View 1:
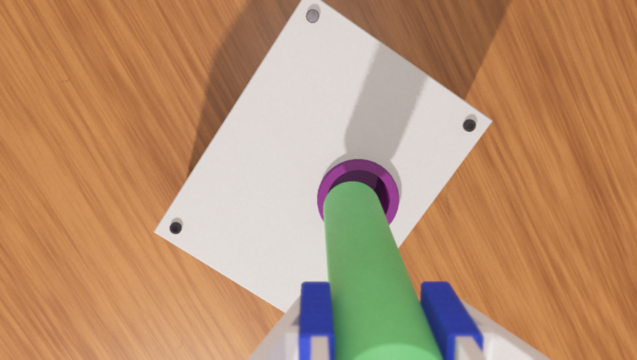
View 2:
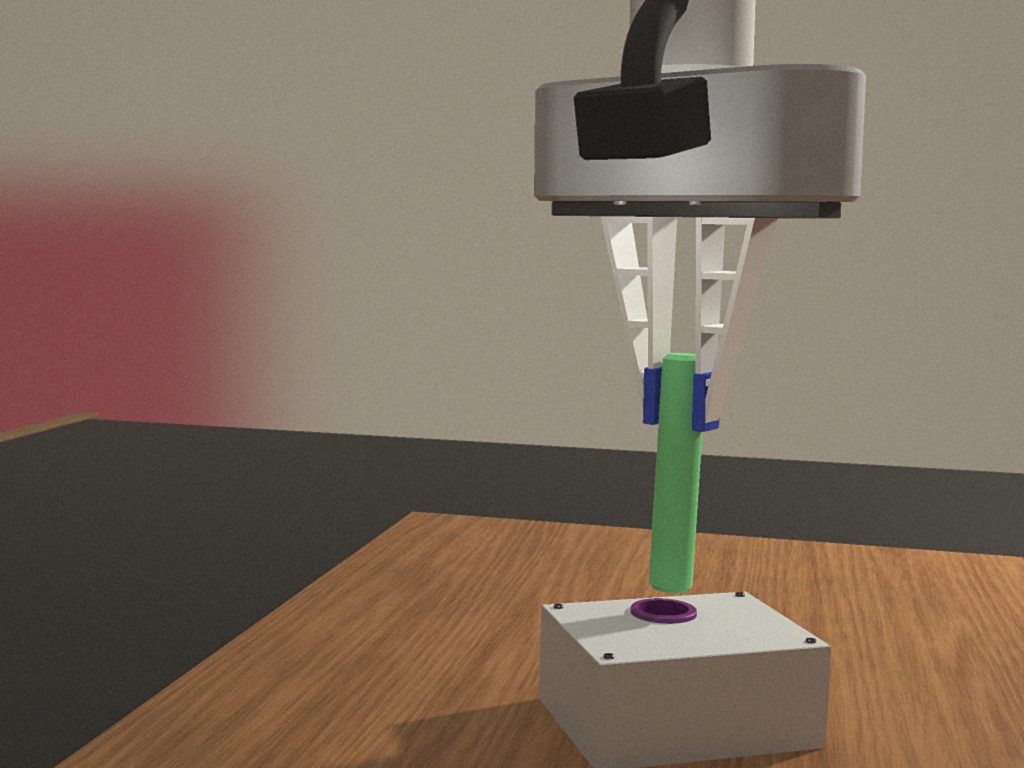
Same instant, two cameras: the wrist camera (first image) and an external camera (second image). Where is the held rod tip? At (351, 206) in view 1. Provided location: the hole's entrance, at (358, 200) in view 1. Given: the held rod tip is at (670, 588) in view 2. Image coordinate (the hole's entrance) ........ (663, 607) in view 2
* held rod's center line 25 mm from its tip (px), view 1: (357, 235)
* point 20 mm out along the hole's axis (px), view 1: (363, 218)
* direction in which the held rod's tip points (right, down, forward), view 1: [0.00, -0.26, 0.97]
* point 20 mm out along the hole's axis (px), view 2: (665, 559)
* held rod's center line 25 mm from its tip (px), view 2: (674, 527)
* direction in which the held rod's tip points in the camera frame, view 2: [-0.05, 0.99, 0.09]
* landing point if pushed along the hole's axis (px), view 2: (669, 609)
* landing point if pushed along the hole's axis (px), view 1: (349, 200)
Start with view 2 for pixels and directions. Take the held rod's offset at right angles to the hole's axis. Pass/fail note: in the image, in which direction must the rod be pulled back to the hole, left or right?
Left
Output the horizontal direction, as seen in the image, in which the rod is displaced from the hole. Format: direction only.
right
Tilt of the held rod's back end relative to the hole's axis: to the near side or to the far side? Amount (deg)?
far side, 2.4°
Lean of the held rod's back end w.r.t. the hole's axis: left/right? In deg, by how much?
right, 1.4°
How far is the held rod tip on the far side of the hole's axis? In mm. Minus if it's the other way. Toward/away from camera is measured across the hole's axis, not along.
-1.7
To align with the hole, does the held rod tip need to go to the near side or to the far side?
far side
